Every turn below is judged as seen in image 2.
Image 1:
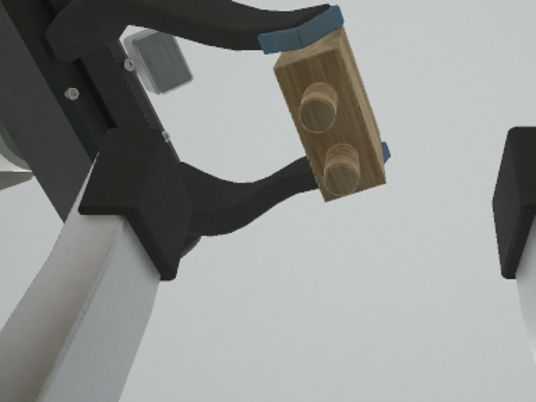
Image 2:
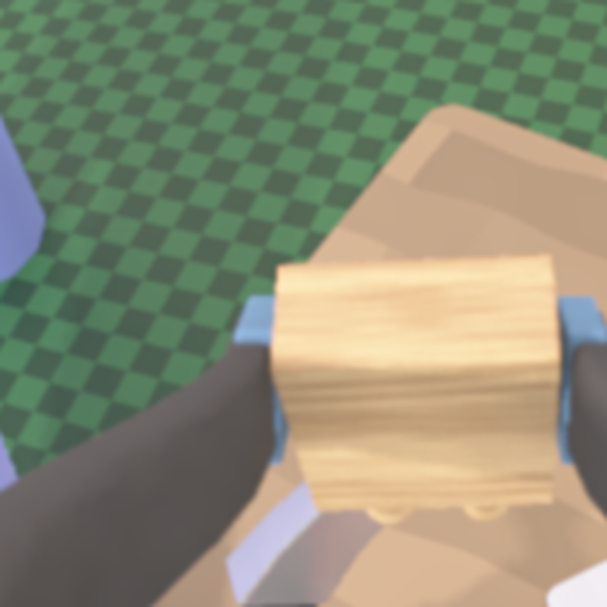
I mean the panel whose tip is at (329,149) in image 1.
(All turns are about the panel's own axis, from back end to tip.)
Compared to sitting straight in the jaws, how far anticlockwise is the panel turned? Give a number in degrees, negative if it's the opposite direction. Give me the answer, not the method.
0
